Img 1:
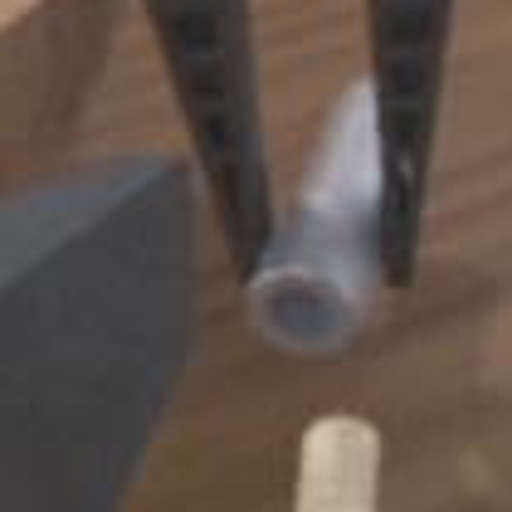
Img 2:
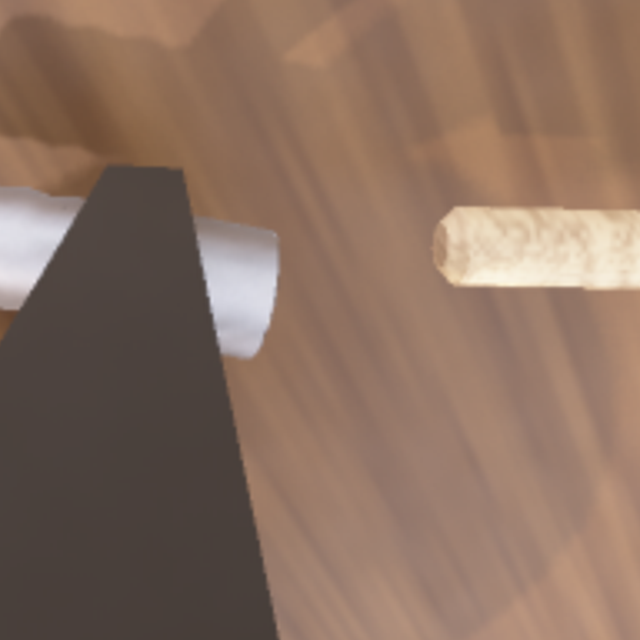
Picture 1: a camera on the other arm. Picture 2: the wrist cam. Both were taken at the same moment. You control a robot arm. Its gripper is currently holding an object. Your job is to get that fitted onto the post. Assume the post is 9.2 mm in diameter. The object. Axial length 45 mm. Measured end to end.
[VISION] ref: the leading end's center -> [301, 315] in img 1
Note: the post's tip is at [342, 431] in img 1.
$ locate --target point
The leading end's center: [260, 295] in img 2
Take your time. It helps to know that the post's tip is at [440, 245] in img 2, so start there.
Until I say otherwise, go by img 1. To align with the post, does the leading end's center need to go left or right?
Right
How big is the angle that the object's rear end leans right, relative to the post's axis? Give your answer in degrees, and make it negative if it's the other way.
11
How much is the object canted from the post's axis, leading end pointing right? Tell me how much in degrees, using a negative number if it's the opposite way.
-11
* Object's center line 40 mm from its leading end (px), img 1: [372, 133]
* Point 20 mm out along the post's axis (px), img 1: [352, 319]
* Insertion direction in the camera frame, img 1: [0.01, 0.57, -0.82]
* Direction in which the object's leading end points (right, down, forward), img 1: [-0.17, 0.55, -0.82]
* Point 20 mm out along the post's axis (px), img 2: [270, 242]
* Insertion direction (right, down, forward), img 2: [1.00, 0.02, 0.04]
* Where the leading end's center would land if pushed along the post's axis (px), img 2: [430, 298]
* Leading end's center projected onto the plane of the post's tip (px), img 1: [288, 429]
